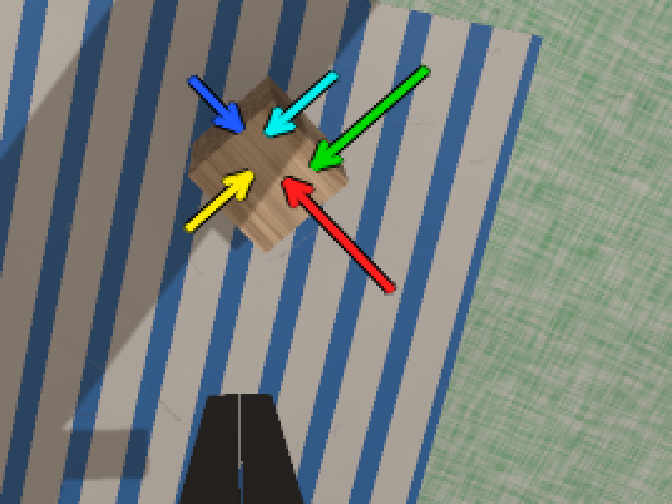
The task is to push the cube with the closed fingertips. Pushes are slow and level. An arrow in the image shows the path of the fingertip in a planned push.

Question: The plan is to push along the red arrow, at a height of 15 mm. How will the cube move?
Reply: It slides along with almost no turn.
